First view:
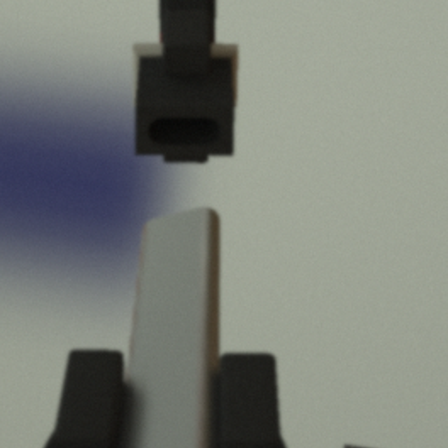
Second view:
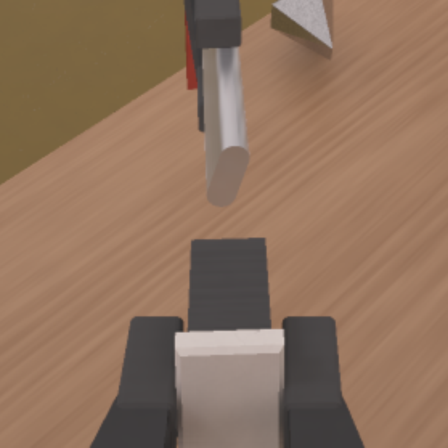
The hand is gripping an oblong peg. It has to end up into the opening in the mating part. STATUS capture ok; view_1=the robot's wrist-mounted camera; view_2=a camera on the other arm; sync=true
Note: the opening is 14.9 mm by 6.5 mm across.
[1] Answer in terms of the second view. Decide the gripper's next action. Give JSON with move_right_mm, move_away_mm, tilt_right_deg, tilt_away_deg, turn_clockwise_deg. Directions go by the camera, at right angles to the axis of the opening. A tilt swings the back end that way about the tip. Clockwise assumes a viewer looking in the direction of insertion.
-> {"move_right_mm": 0.0, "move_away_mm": 0.4, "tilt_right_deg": 2, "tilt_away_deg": 2, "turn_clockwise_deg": 18}
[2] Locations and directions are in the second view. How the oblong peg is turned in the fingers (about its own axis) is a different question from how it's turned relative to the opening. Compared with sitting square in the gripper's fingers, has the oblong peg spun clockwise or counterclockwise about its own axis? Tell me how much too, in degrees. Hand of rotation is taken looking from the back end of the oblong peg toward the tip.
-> 18° counterclockwise
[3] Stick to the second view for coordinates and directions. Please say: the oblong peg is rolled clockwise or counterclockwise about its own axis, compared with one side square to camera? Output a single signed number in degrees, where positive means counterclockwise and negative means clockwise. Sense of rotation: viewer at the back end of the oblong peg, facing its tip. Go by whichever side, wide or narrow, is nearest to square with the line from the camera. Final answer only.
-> 20
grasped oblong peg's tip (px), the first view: [181, 226]
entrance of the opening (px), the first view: [184, 131]
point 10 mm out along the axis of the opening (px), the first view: [184, 160]
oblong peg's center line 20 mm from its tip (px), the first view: [176, 305]
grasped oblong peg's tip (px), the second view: [228, 176]
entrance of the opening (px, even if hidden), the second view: [229, 290]
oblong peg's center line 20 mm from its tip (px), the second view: [224, 115]
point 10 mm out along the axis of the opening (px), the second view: [228, 248]
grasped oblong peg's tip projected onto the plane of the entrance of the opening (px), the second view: [229, 288]
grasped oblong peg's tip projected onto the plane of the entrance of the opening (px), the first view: [182, 131]
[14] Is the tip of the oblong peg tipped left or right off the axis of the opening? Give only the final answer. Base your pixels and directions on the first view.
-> right
